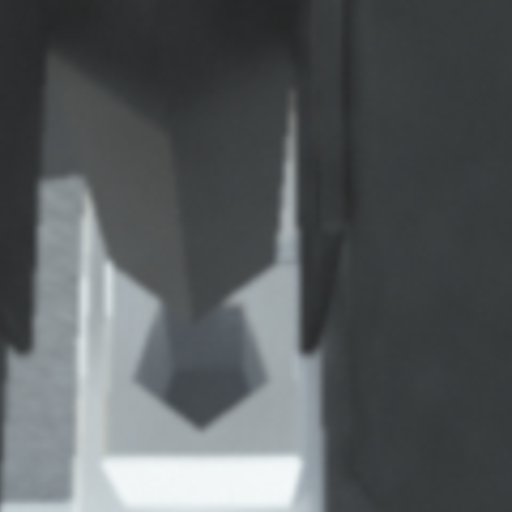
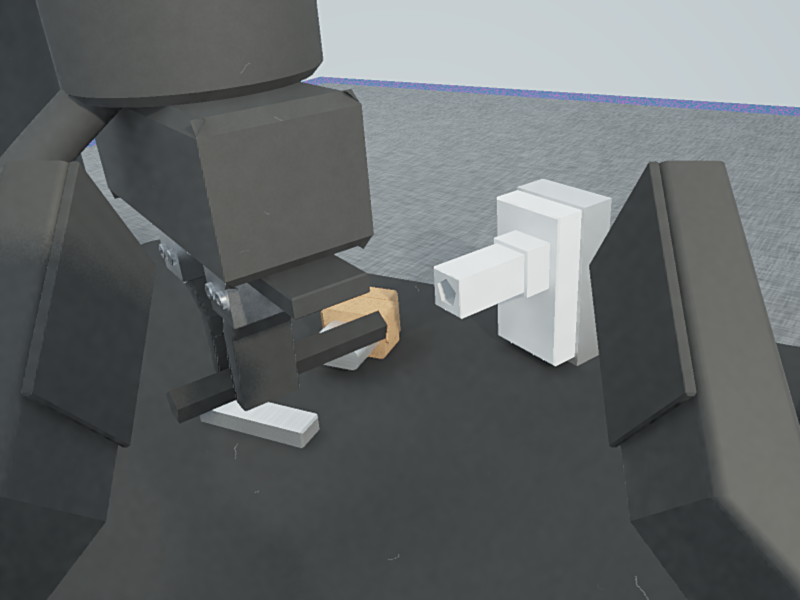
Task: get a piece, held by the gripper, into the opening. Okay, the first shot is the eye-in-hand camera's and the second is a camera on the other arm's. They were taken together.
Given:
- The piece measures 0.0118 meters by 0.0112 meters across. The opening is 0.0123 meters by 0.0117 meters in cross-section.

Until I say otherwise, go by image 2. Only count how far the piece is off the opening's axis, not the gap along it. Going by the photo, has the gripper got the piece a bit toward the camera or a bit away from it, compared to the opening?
A bit away from the camera, 1 mm.

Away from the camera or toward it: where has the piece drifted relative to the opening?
Away from it

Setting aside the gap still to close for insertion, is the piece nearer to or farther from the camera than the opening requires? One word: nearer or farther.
farther

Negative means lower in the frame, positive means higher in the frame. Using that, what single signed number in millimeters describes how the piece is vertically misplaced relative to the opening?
-2 mm

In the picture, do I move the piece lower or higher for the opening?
Move it higher in the picture.

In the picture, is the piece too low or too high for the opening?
It's too low in the picture.
